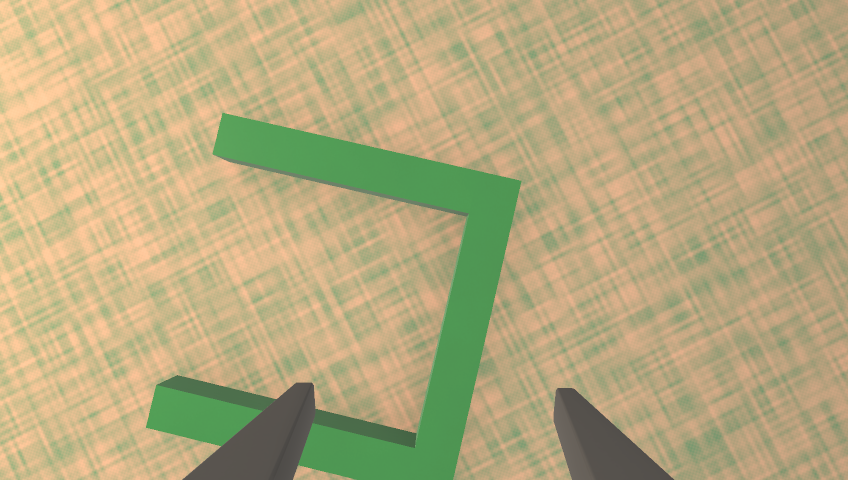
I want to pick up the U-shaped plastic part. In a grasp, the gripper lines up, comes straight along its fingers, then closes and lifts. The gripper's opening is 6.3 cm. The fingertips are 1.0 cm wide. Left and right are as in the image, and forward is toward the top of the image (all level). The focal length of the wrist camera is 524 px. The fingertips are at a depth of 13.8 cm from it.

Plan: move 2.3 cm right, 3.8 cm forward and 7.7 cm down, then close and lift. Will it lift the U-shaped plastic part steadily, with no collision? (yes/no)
no

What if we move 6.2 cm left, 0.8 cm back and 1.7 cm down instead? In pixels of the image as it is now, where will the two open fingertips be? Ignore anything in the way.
(123, 408) and (332, 413)

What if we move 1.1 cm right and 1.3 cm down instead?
(362, 385) and (581, 390)

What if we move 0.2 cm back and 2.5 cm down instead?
(333, 383) and (536, 388)

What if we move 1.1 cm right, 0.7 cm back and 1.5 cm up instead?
(345, 447) and (616, 454)
